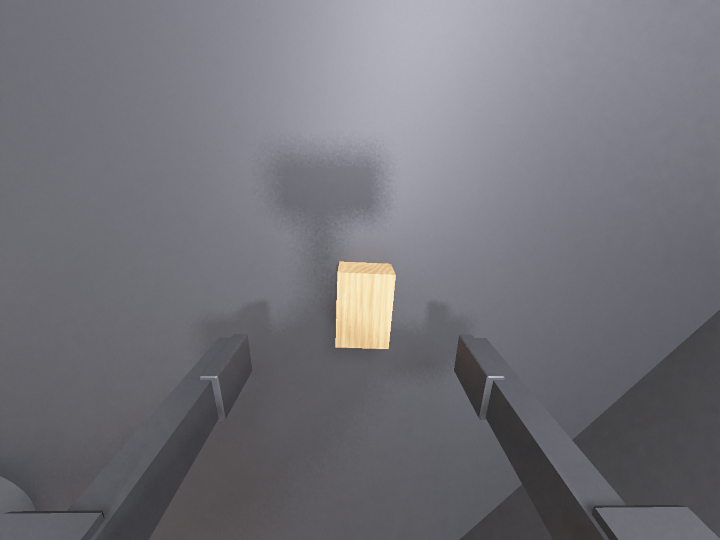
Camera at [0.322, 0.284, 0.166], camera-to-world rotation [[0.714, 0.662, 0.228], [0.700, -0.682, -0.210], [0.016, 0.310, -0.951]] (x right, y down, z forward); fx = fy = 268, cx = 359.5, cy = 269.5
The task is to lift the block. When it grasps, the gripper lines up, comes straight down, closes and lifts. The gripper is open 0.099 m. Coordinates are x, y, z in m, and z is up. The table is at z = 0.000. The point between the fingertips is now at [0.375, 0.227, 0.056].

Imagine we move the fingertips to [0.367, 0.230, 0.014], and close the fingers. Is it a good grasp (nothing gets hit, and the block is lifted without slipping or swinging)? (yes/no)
yes

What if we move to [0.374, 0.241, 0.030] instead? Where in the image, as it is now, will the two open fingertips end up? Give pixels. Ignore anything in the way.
[280, 308] and [457, 308]

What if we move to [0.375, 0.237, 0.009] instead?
[287, 298] and [442, 299]

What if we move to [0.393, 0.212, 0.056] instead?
[258, 392] and [453, 391]

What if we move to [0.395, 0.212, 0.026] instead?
[278, 357] and [439, 357]
